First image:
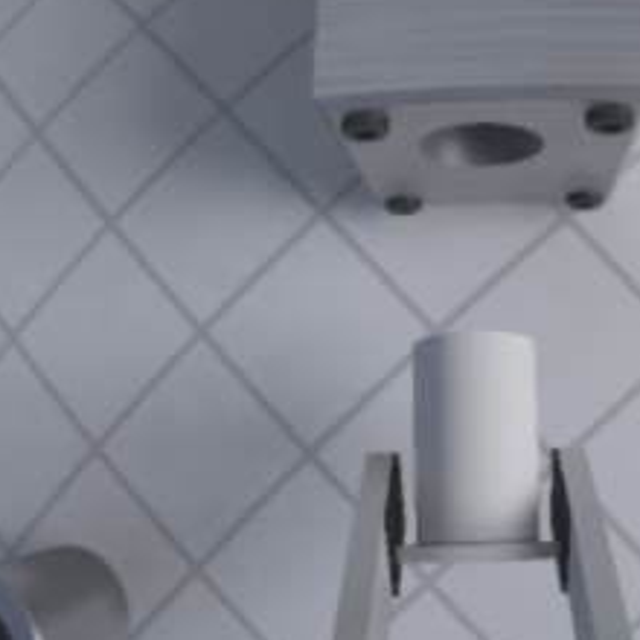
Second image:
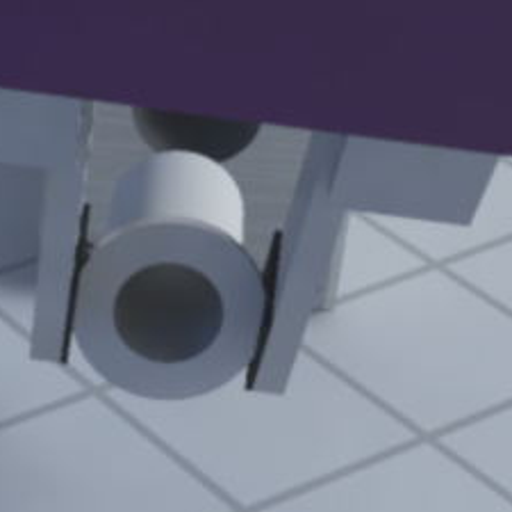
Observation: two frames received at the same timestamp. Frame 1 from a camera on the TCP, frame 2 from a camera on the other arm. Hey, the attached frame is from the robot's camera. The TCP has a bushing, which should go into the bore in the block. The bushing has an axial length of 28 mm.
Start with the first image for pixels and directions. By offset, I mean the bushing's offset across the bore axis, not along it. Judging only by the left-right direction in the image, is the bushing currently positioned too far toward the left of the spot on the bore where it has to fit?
Yes

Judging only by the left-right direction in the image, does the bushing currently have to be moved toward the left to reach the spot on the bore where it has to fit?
No

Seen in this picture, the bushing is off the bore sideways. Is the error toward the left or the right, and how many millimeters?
Toward the left, 1.5 mm

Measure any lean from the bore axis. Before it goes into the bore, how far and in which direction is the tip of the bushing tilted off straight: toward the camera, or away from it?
7° away from the camera

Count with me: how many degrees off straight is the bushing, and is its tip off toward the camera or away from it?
7 degrees, away from the camera.

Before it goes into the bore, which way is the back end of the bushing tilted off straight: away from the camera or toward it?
The back end is tilted 7° toward the camera.
